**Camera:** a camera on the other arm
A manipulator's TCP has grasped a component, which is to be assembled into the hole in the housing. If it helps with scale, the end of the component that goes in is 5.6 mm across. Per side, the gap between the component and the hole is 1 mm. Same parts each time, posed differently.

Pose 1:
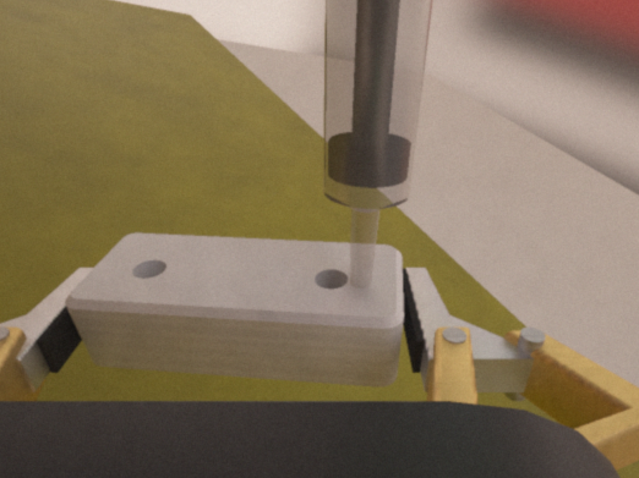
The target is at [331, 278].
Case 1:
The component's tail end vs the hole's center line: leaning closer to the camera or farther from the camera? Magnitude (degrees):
Farther, 4°
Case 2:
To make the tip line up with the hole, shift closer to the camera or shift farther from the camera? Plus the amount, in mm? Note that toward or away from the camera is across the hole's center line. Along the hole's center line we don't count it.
Farther, 3.3 mm
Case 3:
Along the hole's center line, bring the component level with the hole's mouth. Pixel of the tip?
[360, 287]

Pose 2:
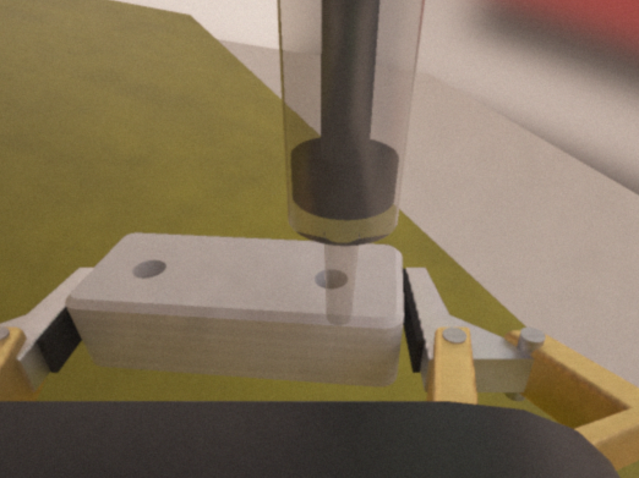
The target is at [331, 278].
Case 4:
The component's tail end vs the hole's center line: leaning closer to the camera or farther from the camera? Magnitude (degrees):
Closer, 2°
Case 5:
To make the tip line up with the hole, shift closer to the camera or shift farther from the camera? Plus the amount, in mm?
Farther, 20.3 mm
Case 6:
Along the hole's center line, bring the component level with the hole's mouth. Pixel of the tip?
[339, 341]

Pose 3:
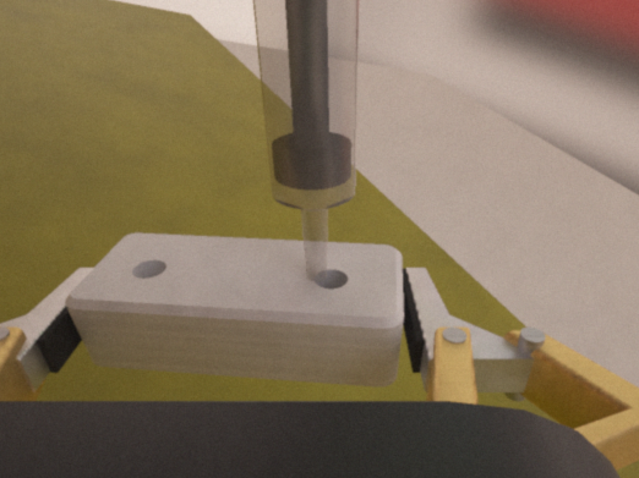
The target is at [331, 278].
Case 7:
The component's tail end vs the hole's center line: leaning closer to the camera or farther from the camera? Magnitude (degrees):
0°
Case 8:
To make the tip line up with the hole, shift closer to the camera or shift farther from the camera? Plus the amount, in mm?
Closer, 1.1 mm
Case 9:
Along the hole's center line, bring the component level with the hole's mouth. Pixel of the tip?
[316, 276]
